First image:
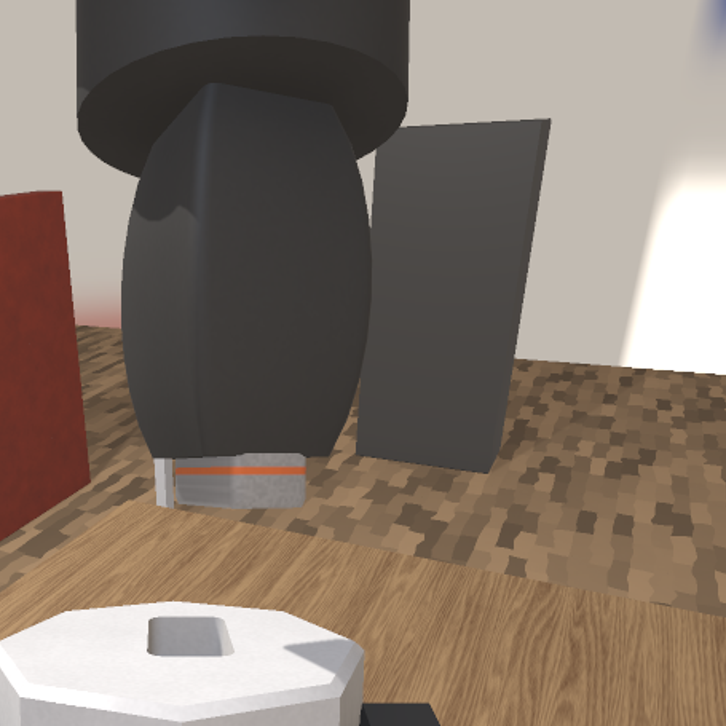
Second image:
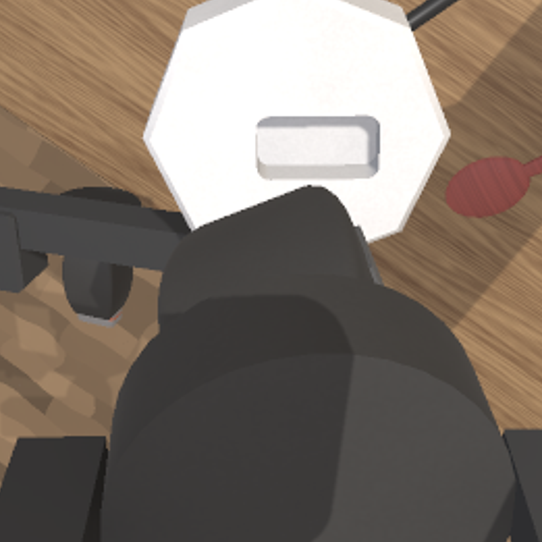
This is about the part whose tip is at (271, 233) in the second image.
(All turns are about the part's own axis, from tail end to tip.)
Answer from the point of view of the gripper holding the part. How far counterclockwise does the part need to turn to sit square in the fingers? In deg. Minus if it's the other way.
-21

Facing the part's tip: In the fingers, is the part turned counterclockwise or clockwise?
Clockwise
